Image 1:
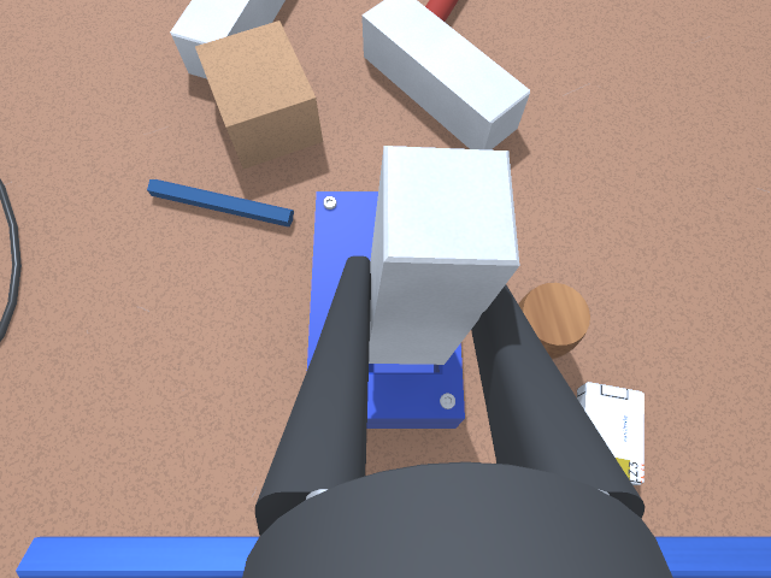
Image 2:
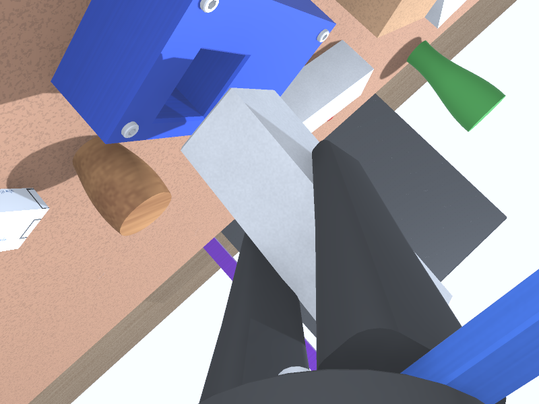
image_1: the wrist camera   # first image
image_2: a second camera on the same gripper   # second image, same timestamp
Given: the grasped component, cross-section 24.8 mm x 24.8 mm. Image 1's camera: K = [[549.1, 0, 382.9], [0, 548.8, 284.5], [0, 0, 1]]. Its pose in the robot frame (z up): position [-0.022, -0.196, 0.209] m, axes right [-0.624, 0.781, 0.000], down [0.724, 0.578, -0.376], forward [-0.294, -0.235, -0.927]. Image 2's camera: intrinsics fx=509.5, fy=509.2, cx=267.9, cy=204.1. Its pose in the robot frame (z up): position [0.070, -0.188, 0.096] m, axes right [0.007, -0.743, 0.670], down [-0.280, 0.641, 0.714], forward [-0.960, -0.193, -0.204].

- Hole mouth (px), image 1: (401,335)
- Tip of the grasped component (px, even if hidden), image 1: (404,327)
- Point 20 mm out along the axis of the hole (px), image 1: (403,316)
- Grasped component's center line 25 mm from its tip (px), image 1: (413,301)
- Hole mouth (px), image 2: (203,88)
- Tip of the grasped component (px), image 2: (227,117)
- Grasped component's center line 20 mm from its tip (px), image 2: (269,167)
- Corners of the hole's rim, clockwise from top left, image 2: (201,50), (247,57), (205,118), (155,121)
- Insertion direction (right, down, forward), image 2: [-0.67, -0.71, 0.20]
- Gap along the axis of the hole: 12.5 mm
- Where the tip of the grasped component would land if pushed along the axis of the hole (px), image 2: (200,89)
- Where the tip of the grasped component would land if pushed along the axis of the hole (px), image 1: (403,338)
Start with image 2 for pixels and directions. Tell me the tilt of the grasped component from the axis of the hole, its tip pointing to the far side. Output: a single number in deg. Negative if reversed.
-1
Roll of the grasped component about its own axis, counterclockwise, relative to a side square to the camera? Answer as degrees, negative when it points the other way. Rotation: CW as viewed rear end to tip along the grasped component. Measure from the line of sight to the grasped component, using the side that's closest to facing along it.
25
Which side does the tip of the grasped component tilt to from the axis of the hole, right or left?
Right
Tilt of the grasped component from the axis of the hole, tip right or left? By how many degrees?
4° right
